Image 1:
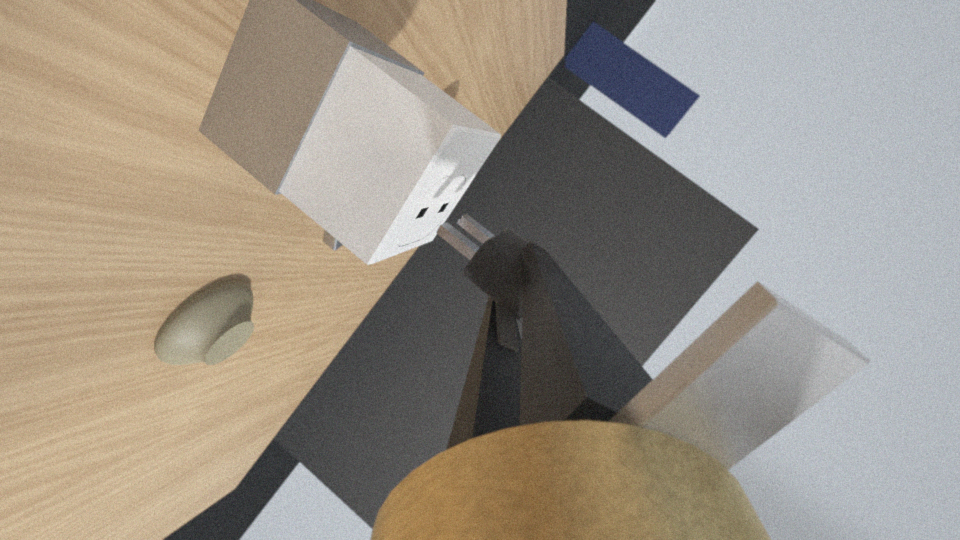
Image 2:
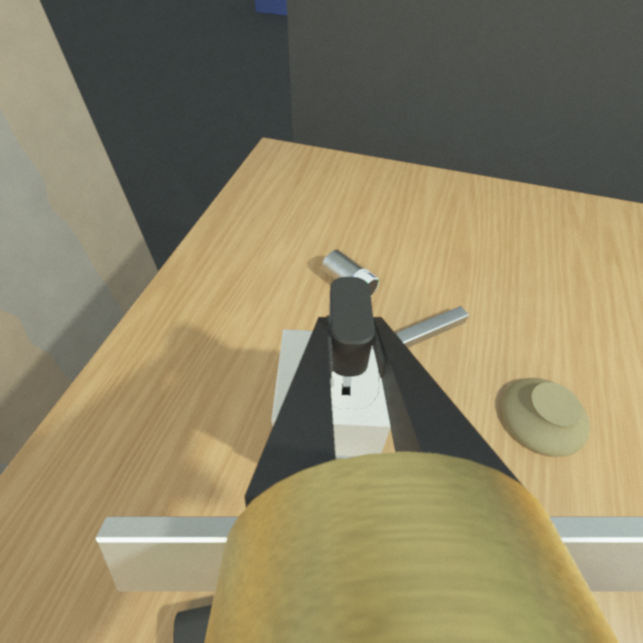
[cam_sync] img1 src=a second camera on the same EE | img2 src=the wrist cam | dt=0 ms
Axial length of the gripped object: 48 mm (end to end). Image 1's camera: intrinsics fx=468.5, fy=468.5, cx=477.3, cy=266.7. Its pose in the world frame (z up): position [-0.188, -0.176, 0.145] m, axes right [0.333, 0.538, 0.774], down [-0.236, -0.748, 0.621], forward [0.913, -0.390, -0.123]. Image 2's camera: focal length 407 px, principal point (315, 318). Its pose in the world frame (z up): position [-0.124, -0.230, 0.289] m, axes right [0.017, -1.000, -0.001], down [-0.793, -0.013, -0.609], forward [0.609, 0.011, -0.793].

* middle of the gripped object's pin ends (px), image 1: (451, 222)
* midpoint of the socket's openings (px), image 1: (433, 210)
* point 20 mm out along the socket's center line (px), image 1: (469, 239)
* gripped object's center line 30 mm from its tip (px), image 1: (508, 266)
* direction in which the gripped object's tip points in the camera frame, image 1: [-0.77, -0.62, 0.13]
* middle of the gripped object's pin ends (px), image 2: (345, 363)
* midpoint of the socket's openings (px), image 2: (346, 371)
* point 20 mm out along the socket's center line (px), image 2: (348, 352)
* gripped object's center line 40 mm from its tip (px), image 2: (350, 317)
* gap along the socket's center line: 9.6 mm
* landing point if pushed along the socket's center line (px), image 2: (344, 372)
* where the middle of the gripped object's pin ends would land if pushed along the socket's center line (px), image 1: (434, 208)

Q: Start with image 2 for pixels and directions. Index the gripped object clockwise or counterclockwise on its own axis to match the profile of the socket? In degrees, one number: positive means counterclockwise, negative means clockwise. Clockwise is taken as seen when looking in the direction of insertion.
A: -3

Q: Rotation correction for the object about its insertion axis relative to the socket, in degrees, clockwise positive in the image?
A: +3

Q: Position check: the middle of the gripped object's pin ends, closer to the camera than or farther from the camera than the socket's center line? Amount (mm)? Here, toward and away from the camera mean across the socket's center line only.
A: closer, 0.4 mm

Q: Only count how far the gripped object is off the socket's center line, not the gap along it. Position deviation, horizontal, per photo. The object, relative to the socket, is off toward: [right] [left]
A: Left

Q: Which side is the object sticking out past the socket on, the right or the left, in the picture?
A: left
